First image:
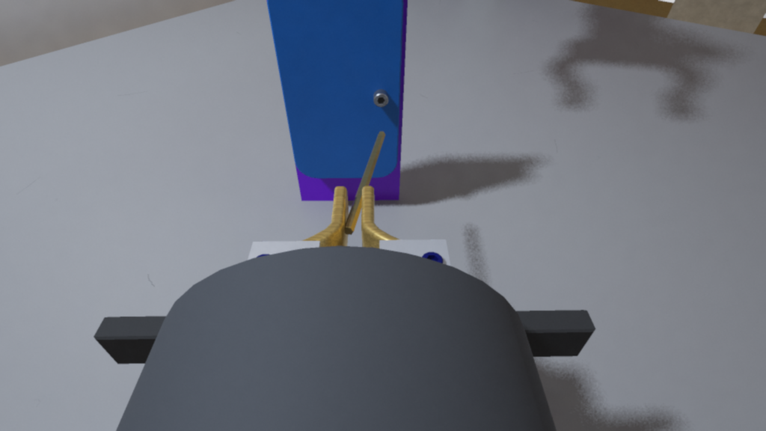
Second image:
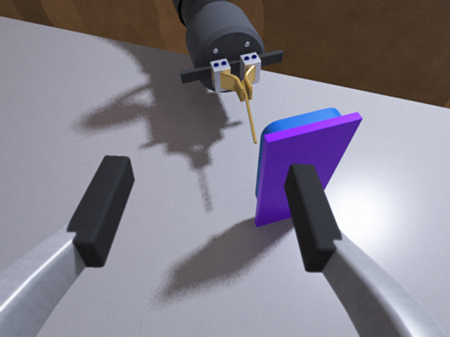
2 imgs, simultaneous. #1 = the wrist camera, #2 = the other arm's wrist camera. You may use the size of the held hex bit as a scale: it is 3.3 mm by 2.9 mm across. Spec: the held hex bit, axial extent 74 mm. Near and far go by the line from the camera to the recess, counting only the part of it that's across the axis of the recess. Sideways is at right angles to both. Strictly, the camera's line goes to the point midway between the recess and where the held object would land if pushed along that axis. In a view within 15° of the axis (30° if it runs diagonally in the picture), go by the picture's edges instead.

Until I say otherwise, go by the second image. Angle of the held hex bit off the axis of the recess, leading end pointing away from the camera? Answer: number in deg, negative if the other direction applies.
6

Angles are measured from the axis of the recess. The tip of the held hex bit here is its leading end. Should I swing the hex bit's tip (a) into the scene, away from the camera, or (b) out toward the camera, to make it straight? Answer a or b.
b
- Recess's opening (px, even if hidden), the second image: (265, 162)
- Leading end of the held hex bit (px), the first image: (381, 134)
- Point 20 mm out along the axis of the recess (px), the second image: (257, 144)
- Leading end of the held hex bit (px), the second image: (255, 143)
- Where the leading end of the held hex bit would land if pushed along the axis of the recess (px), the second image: (265, 164)

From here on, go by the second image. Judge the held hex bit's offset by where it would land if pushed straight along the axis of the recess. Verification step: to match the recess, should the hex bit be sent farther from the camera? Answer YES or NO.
NO

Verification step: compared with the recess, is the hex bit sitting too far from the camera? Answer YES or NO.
YES
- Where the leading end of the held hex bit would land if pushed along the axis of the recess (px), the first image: (380, 107)
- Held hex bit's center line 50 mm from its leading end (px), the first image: (362, 190)

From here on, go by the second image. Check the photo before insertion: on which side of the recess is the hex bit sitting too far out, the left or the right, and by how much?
The left, 1.0 mm

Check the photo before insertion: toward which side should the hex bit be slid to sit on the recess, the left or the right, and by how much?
The right, 1.0 mm
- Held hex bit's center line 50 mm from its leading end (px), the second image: (246, 99)

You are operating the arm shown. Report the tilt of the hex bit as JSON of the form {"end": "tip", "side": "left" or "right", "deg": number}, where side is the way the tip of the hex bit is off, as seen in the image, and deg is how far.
{"end": "tip", "side": "left", "deg": 11}

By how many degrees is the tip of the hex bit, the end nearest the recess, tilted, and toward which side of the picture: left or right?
11° to the left
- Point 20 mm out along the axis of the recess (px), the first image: (381, 122)

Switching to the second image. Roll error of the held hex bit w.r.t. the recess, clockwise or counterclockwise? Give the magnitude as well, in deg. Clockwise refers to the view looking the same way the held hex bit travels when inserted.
Unclear from this view: probably between 10 deg clockwise and 27 deg counterclockwise. A closer look or another angle would help.
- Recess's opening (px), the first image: (381, 100)

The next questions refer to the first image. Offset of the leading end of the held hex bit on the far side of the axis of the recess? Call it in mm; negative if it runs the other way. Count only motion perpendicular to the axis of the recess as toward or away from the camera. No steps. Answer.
3.5

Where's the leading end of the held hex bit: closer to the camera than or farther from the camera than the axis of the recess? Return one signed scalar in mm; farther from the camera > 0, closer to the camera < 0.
3.5
